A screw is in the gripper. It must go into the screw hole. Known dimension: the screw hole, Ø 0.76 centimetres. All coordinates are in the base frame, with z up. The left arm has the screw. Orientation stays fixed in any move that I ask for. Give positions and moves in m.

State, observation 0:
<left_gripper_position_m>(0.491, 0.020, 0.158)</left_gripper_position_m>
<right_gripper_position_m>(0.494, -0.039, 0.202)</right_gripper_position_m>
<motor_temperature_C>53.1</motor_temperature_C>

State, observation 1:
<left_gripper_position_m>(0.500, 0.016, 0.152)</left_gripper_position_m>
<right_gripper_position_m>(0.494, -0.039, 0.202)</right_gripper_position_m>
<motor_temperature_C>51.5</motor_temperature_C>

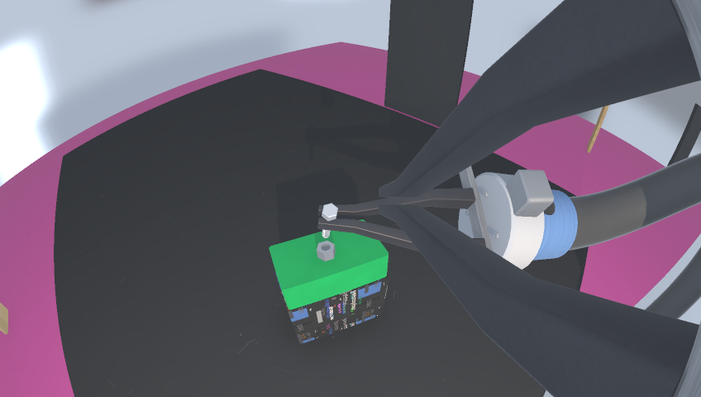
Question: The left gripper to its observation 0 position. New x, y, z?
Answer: (0.491, 0.020, 0.158)
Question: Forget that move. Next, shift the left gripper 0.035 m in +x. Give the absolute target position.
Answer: (0.535, 0.016, 0.152)
